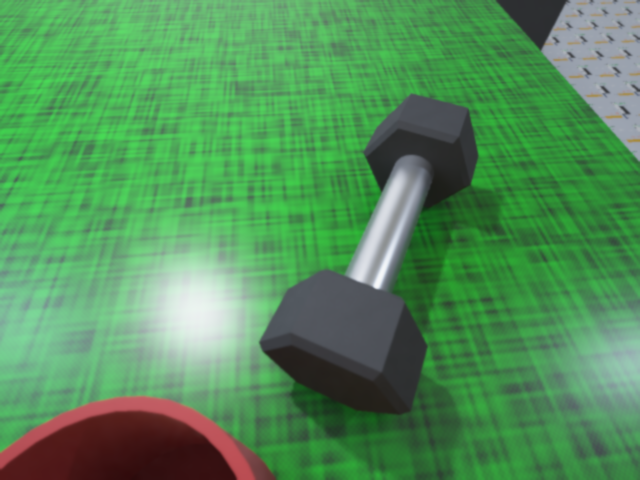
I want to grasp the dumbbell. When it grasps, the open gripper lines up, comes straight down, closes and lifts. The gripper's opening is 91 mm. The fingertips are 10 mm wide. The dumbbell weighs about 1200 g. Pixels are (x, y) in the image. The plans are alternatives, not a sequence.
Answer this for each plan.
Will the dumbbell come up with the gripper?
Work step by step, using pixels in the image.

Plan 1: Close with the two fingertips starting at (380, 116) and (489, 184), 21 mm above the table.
Way in: clear.
The fingers overlap it by 38 mm from their tips.
They meet a corner or a slope.
That's too steep for friction to hold.
Answer: No

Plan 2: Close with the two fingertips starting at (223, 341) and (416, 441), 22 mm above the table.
Way in: clear.
The fingers overlap it by 37 mm from their tips.
They meet a corner or a slope.
That's too steep for friction to hold.
Answer: No

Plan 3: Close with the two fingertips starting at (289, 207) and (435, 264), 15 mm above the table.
Way in: clear.
The fingers overlap it by 27 mm from their tips.
Width at the pads: 23 mm
Once gripped, the pads press on it head-on.
Weight: about 1200 g
Center of mass: (389, 231), 1 mm horizontally from the middle of where it's gripped
The pads can hold that.
Answer: Yes
